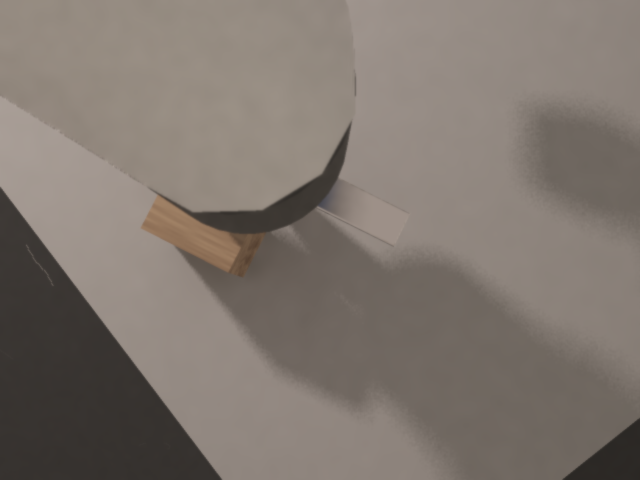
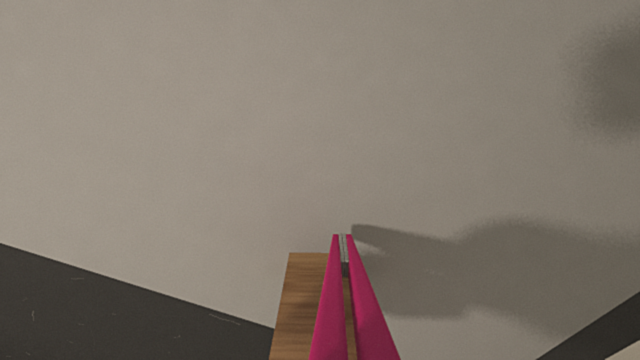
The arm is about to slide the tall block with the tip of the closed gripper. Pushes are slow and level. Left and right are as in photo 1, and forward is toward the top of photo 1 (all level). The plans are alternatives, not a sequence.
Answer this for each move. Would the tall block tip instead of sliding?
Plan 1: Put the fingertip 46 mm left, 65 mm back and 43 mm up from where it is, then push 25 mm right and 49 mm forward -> Yes.
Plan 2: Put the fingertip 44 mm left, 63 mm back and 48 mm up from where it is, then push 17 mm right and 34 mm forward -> Yes.
